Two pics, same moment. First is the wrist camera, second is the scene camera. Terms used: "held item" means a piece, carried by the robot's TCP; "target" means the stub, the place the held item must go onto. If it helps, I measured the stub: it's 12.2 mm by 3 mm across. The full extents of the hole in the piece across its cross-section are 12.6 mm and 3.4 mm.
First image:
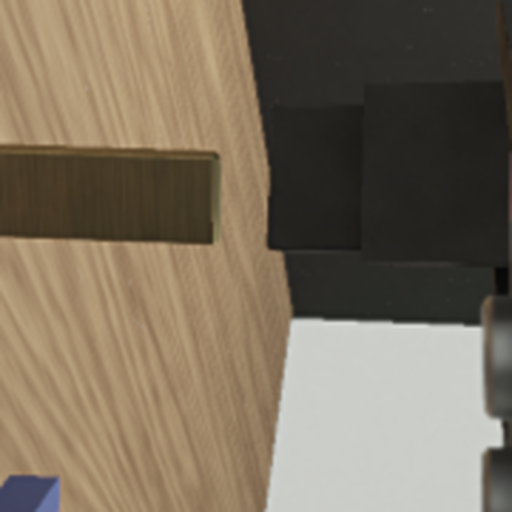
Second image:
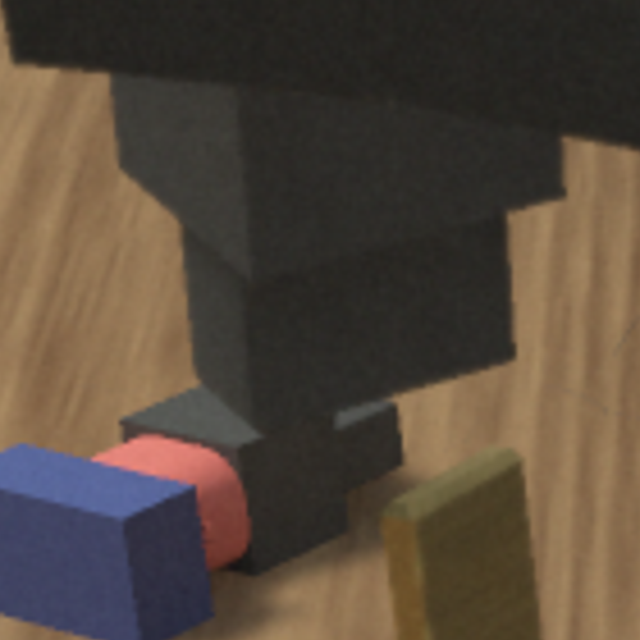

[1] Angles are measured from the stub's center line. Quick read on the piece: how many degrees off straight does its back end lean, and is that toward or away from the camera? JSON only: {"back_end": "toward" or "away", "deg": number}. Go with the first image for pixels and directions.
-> {"back_end": "toward", "deg": 9}

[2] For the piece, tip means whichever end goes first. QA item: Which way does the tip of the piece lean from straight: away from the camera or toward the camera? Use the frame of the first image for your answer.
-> The tip leans 9° away from the camera.

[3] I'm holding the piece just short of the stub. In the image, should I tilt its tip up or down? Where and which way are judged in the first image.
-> Up

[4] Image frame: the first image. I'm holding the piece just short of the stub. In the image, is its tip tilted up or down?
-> Down

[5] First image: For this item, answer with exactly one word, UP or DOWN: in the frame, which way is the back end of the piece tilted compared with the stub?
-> UP

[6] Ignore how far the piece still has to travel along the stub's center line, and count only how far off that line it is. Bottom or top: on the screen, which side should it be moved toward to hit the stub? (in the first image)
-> bottom

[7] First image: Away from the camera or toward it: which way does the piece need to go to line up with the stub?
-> toward
